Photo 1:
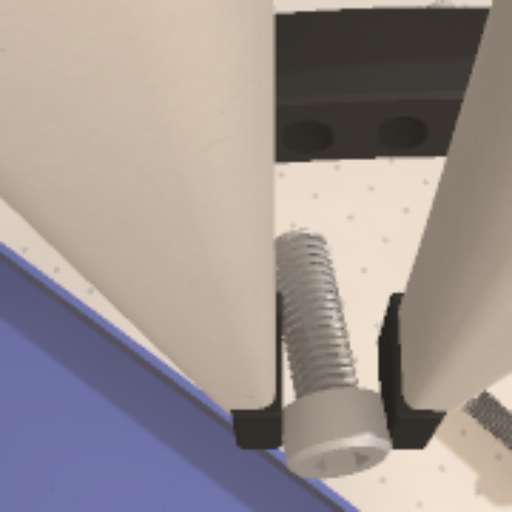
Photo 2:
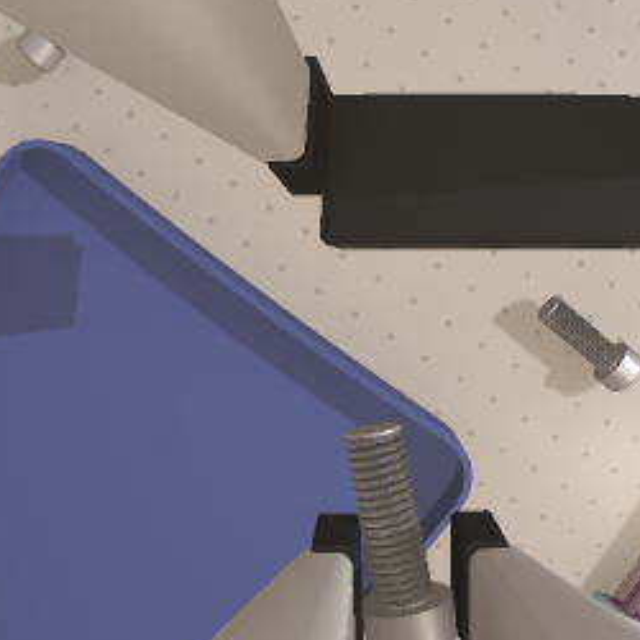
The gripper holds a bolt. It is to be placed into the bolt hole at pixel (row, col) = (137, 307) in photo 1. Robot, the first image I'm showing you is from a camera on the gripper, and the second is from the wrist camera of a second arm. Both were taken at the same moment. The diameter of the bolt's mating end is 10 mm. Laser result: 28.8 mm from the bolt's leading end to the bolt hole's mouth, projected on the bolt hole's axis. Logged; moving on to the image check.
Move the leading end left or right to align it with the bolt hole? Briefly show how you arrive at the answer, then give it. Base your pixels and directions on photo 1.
Leading end at (296, 245), bolt hole at (307, 137)
Gap along the axis ≈ 28.8 mm
Pushed straight in, it lands at (295, 109)
Its miss has a component of 11.2 px left
Scale that way ≈ 5.52 px/mm
Offset = 11.2 / 5.52 = 2.0 mm
=> Right

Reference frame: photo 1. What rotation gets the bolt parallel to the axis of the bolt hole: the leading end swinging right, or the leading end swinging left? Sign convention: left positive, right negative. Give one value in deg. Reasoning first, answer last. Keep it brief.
Leading end at (296, 245)
30 mm back along its center line: (331, 414)
If it were straight, that would be at (298, 421)
The difference has a component of 33.1 px right
At about 6.78 px/mm, that's 33.1 / 6.78 = 4.9 mm
Its tail end leans asin(4.9 / 30) = 9° that way, so its leading end points left
=> -9

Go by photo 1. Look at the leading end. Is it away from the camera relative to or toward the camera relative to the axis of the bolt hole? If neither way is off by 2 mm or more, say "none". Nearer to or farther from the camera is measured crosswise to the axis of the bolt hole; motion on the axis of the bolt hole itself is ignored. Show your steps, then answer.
Photo 1: leading end at (296, 245), bolt hole at (307, 137)
Photo 2: leading end at (371, 428), bolt hole at (384, 247)
Let g be the gap along the axis, d the offset away from photo 1's camera, and s the offset to the right in photo 1
s ≈ -2.0 mm
In photo 1 it looks 17.6 mm out along the axis: 0.79 g + 0.61 d + 0.01 s = 17.6
In photo 2 it looks 28.4 mm out along the axis: 1.0 g + 0.05 d = 28.4
Solving: g = 28.8 mm, d = -8.4 mm
=> Toward
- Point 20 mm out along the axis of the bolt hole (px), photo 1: (308, 226)
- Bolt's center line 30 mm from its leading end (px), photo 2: (406, 603)
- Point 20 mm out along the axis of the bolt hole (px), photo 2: (385, 367)
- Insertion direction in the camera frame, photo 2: [0.00, -1.00, 0.06]
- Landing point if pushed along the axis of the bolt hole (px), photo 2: (370, 245)
